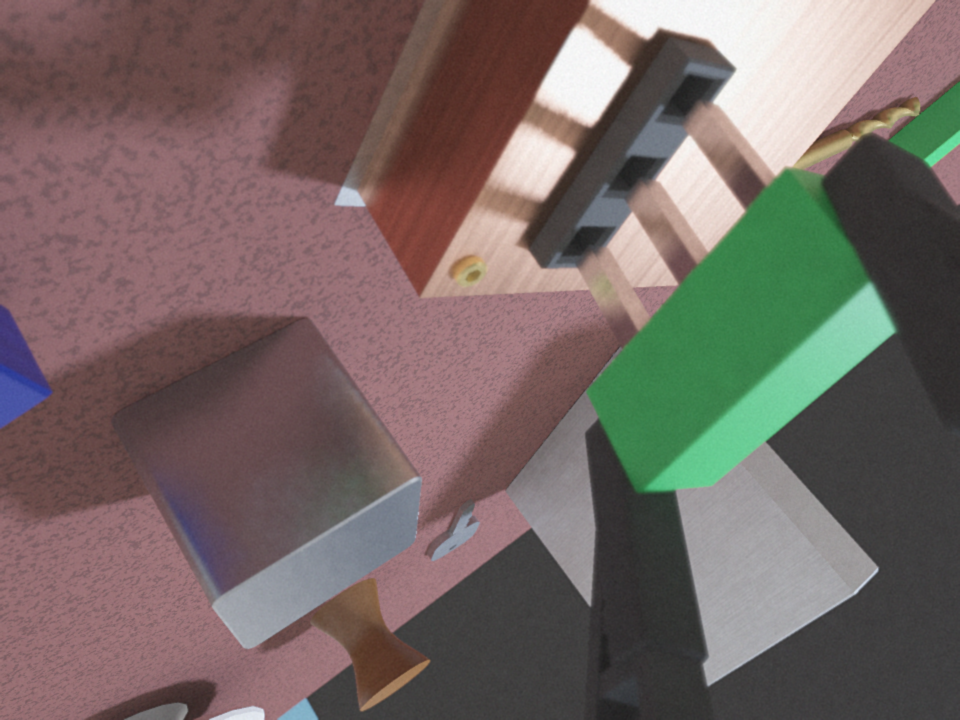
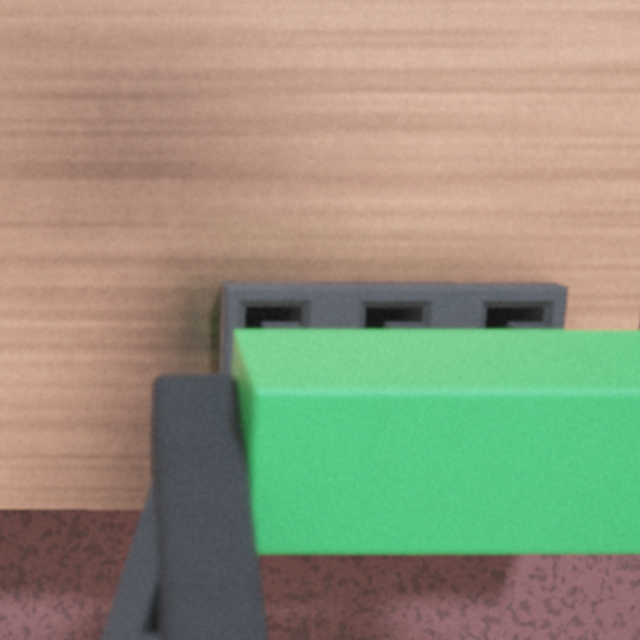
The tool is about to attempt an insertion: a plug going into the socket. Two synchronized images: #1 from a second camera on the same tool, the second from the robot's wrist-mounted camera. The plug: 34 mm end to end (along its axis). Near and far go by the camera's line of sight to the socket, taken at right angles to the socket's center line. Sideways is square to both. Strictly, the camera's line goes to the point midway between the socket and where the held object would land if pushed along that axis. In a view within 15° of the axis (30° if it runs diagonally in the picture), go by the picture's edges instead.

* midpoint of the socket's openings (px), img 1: (634,177)
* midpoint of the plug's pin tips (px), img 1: (641,189)
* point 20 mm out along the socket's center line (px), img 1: (726,289)
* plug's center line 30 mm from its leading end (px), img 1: (762,373)
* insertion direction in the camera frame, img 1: [-0.46, -0.76, 0.45]
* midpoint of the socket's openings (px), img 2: (394,336)
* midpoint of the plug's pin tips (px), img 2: (401,340)
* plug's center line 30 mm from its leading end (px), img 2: (492,457)
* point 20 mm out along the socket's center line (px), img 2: (445,372)
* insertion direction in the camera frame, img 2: [0.02, -0.26, 0.97]
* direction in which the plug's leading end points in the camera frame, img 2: [0.00, -0.39, 0.92]
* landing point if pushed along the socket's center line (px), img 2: (396,336)
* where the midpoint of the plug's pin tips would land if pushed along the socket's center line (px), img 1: (633,179)
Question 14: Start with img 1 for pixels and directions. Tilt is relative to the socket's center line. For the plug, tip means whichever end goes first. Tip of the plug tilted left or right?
Right
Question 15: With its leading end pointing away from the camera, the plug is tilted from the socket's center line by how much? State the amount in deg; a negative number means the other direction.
7
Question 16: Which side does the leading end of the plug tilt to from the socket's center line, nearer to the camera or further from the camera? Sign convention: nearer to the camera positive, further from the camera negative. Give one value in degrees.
-7
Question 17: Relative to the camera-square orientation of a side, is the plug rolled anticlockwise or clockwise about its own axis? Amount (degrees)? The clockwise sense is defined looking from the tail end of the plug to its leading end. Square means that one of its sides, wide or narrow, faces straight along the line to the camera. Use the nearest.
anticlockwise, 30°
